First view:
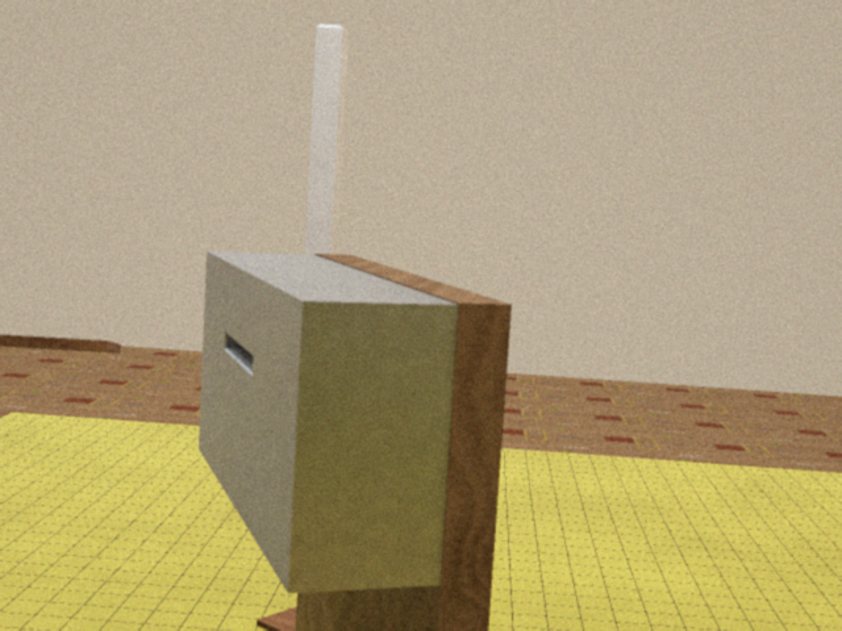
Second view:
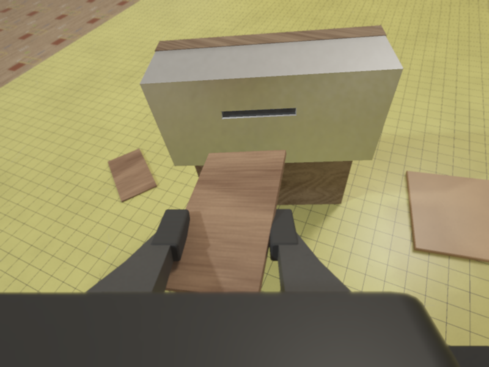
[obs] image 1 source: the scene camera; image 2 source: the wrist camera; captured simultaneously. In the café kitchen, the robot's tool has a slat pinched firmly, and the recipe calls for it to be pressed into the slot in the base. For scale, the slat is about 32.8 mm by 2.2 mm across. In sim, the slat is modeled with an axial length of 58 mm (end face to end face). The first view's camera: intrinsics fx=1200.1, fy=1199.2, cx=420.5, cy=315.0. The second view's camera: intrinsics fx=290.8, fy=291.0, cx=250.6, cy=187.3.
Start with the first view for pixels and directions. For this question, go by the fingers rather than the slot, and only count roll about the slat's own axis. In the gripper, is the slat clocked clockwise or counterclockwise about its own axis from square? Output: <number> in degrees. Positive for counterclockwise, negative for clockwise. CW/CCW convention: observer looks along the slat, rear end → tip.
14

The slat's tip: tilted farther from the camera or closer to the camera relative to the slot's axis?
Closer

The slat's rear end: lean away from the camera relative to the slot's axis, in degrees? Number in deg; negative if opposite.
9

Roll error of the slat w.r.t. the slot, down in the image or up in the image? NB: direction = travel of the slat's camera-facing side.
Up

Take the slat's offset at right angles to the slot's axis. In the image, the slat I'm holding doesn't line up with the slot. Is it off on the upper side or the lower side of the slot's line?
upper

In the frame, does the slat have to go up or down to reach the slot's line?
It has to go down in the frame.

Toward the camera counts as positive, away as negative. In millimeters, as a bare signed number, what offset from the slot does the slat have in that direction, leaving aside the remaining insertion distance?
-4.3

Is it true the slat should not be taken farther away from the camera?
Yes
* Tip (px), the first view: [114, 347]
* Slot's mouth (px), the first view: [237, 352]
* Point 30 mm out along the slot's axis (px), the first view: [95, 350]
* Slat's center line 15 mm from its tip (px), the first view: [42, 343]
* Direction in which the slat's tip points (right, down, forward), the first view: [0.98, 0.06, 0.17]
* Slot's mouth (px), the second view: [258, 113]
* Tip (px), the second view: [246, 153]
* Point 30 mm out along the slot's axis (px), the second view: [256, 160]
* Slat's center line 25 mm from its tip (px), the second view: [231, 201]
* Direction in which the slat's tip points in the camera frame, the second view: [0.20, -0.76, 0.62]
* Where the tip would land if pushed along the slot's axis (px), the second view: [249, 113]
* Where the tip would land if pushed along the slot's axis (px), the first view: [234, 348]

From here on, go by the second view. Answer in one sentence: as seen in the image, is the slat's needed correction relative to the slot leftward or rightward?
Its needed correction is rightward.

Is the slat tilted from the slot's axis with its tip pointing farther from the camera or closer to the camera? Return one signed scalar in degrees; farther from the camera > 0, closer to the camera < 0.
0
